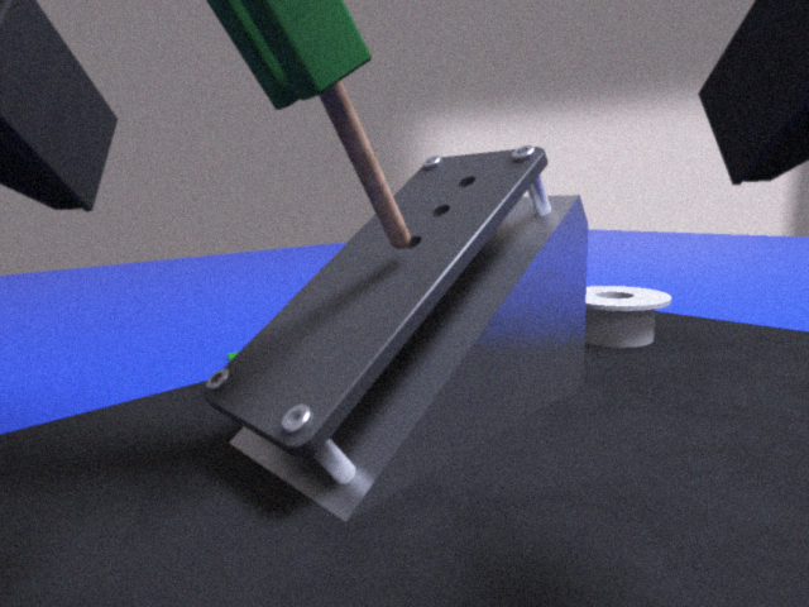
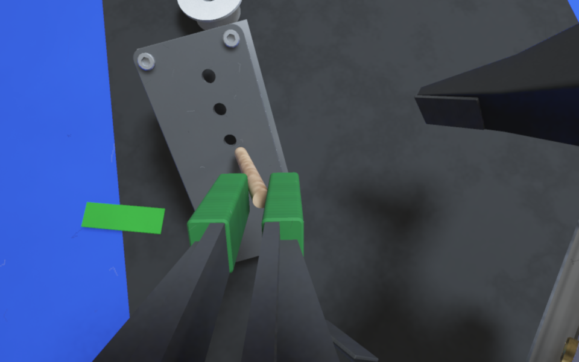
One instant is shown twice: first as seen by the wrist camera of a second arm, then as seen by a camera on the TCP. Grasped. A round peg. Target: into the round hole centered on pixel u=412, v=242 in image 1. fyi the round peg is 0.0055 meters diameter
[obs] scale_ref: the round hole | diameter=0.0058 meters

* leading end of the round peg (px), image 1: [403, 246]
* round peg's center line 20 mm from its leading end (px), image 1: [374, 184]
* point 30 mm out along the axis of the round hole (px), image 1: [360, 145]
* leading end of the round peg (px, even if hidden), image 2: [240, 151]
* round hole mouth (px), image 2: [229, 140]
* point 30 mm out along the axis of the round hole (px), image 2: [222, 158]
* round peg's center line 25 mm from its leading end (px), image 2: [247, 168]
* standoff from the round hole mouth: 3.3 mm
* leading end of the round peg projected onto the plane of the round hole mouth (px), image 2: [240, 150]
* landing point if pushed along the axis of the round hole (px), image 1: [408, 256]
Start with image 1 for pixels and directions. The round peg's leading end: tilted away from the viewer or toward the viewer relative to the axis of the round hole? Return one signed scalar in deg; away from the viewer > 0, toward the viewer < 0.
9
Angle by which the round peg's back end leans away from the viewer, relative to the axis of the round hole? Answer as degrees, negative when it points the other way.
-9
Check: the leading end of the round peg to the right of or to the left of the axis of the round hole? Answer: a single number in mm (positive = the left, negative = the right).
2.5
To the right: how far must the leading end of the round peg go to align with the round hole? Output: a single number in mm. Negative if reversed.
2.5
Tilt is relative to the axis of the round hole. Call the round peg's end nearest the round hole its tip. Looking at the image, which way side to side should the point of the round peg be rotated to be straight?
Right
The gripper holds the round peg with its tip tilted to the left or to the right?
The tip is tilted to the left.
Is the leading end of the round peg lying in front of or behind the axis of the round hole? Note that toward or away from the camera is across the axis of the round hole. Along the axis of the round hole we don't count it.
in front
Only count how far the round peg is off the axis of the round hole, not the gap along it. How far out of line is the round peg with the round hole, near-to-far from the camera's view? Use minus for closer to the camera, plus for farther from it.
-5.9 mm
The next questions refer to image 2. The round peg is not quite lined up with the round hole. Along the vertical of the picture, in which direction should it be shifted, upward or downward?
Upward
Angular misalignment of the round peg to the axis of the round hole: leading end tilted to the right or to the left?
left
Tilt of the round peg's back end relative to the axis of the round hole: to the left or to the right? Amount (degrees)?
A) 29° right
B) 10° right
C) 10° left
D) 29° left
B
